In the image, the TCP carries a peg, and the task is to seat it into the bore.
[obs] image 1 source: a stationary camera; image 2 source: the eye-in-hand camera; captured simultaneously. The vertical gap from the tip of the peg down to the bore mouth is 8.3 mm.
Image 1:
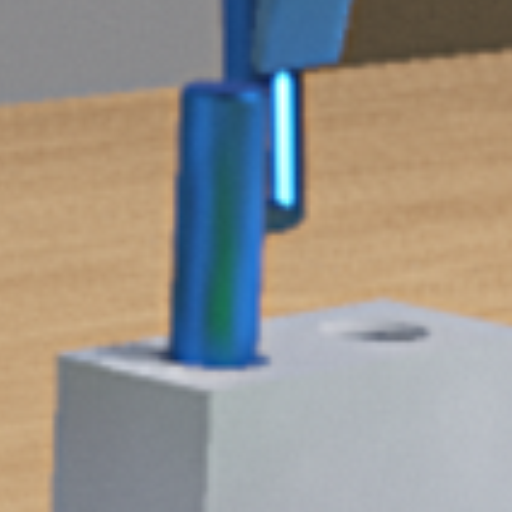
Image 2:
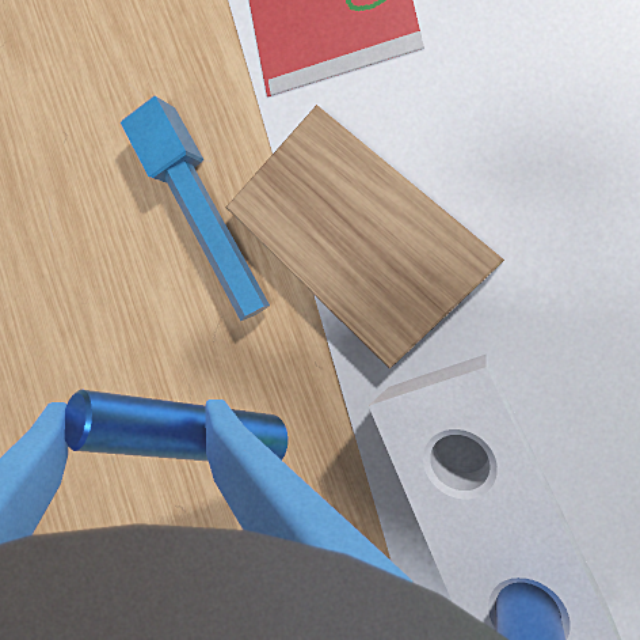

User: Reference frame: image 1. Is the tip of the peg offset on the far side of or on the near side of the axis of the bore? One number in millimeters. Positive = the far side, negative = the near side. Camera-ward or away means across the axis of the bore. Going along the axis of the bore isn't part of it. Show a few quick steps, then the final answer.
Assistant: Image 1: leading end at (265, 221), bore at (374, 330)
Image 2: leading end at (273, 440), bore at (459, 463)
Let g be the gap along the axis, d the offset away from image 1's camera, and s the offset to the right in image 1
s ≈ -17.4 mm
In image 1 it looks 16.0 mm out along the axis: 0.98 g + 0.19 d = 16.0
In image 2 it looks -44.3 mm across the axis (right is positive): -0.96 d + 0.29 s = -44.3
Solving: g = 8.4 mm, d = 40.9 mm
Final answer: +40.9
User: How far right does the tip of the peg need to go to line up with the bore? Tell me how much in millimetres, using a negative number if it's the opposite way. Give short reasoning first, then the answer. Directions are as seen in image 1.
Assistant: Leading end at (265, 221), bore at (374, 330)
Gap along the axis ≈ 8.3 mm
Pushed straight in, it lands at (262, 273)
Its miss has a component of 114.6 px left
Scale that way ≈ 6.57 px/mm
Offset = 114.6 / 6.57 = 17.4 mm
Final answer: +17.4
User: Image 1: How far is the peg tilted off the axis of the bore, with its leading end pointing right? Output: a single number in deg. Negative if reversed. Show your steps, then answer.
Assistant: Leading end at (265, 221)
20 mm back along its center line: (263, 104)
If it were straight, that would be at (271, 94)
The difference has a component of 8.6 px left
At about 6.36 px/mm, that's 8.6 / 6.36 = 1.4 mm
Its rear end leans asin(1.4 / 20) = 4° that way, so its leading end points right
Final answer: +4
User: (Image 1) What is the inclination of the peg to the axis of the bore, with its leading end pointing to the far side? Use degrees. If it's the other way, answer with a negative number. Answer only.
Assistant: -33
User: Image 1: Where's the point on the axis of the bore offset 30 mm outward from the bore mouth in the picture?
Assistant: (385, 128)
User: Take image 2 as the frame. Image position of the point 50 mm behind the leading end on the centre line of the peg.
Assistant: (108, 422)
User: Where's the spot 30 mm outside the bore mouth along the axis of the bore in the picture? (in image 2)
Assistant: (454, 497)
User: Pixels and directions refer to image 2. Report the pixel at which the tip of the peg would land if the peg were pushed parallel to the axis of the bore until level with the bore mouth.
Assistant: (281, 434)
